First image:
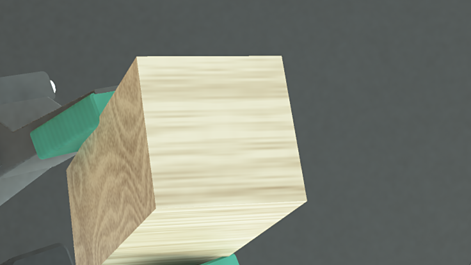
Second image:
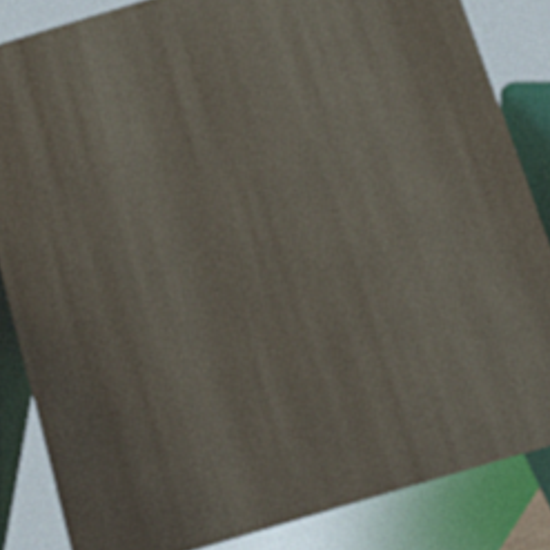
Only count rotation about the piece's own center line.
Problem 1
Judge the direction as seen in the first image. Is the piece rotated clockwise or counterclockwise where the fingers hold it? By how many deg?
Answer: 16° clockwise
